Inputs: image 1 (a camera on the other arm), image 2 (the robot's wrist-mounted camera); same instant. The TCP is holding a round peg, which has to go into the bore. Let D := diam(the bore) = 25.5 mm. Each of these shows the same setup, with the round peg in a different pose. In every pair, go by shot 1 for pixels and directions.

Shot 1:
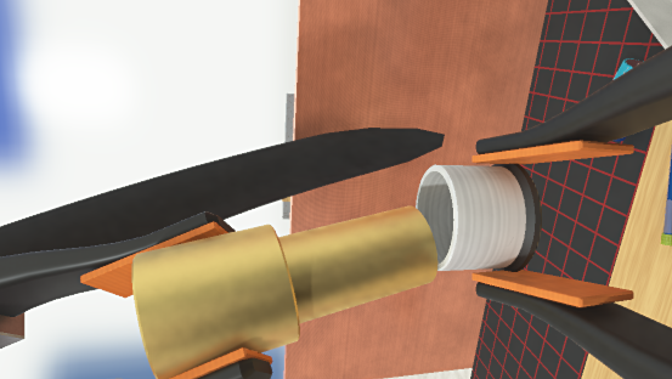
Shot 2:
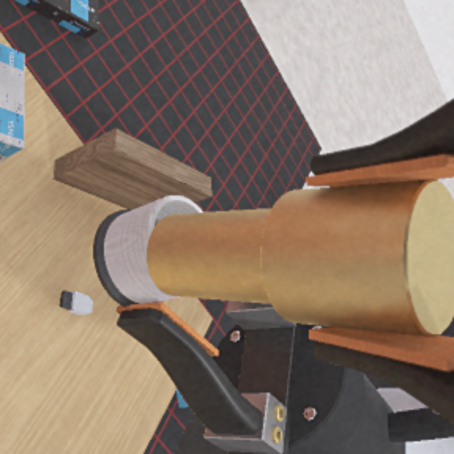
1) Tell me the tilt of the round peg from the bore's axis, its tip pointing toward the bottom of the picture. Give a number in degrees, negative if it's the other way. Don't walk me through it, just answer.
-12.4
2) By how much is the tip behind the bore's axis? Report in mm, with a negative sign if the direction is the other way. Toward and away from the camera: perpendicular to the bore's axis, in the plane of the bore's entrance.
5.4
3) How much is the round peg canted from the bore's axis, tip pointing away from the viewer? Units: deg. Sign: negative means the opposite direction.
4.6
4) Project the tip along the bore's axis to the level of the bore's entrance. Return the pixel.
(426, 244)

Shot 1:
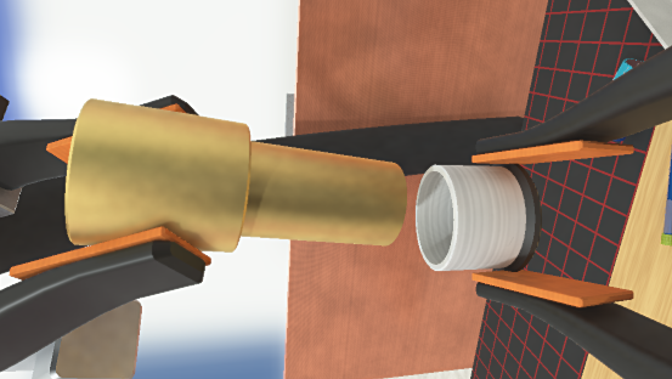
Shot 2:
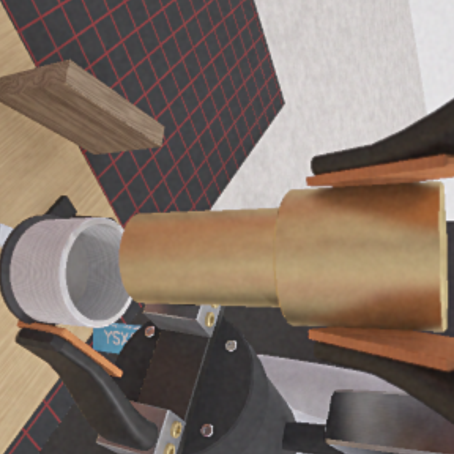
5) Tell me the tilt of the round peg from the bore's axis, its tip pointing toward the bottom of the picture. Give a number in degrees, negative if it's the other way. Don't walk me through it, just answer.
5.5
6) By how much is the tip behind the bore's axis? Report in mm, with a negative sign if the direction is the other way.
0.8
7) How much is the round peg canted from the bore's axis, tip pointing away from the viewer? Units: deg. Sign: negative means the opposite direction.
9.0
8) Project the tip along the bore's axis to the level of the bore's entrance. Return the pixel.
(432, 203)

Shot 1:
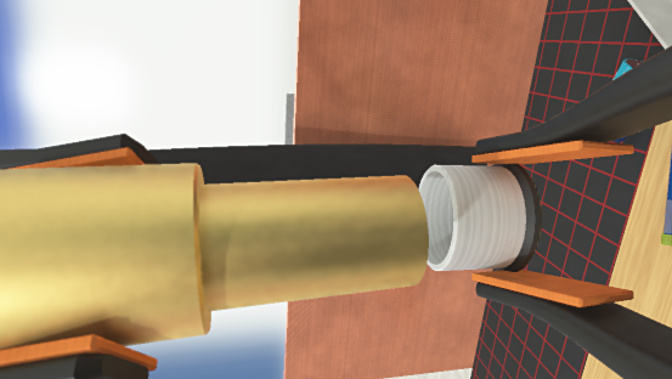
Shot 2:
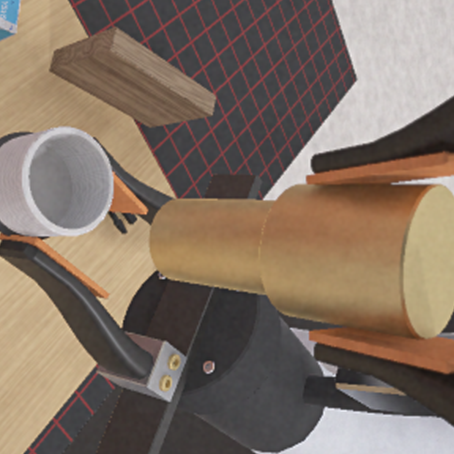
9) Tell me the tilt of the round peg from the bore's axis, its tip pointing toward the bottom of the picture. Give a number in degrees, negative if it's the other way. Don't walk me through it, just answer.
-3.5
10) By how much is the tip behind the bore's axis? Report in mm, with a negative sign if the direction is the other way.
-27.4
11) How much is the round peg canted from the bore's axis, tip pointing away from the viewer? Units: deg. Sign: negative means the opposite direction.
2.0
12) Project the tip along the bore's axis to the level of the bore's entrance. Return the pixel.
(483, 228)

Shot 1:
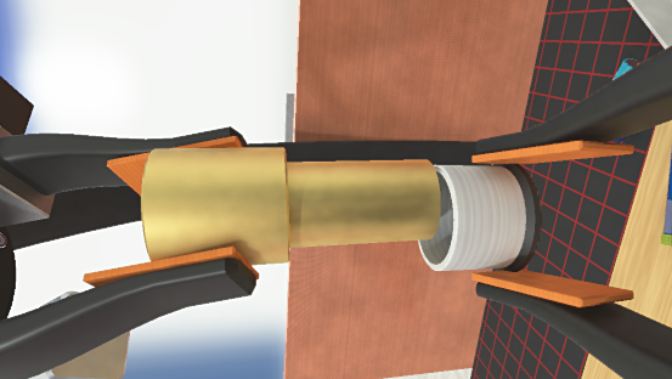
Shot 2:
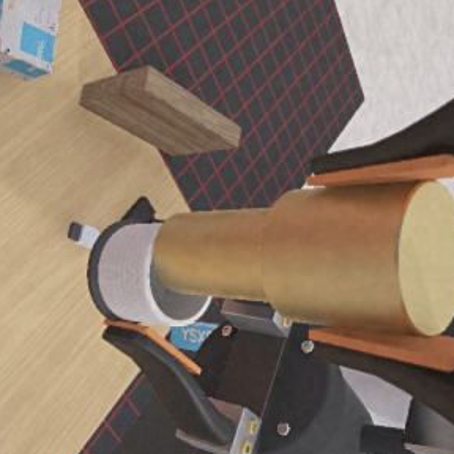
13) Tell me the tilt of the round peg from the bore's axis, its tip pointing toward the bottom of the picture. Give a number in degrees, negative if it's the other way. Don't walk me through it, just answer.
-2.1
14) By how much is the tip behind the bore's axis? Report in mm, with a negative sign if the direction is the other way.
3.2
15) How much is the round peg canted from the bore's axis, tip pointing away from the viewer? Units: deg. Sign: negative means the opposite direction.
-2.5
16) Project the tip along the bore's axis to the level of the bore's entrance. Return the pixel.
(428, 199)

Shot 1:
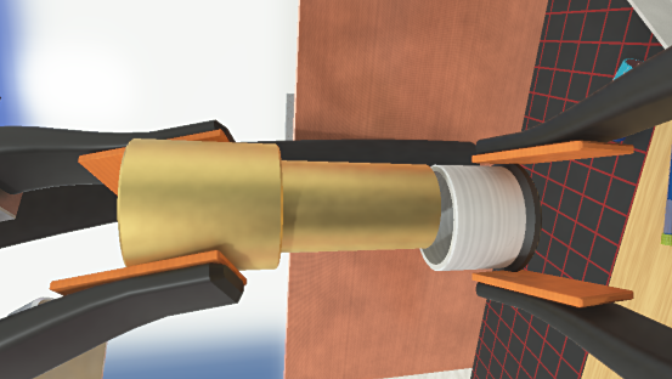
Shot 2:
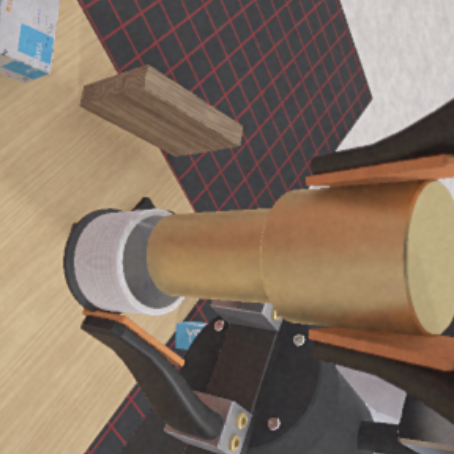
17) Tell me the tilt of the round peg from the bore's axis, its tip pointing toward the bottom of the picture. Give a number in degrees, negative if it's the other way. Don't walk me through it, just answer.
0.1
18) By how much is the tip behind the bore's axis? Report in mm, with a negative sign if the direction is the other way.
-1.8
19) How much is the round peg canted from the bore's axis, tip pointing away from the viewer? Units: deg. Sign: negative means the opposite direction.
2.0
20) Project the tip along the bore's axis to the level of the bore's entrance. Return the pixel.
(435, 206)
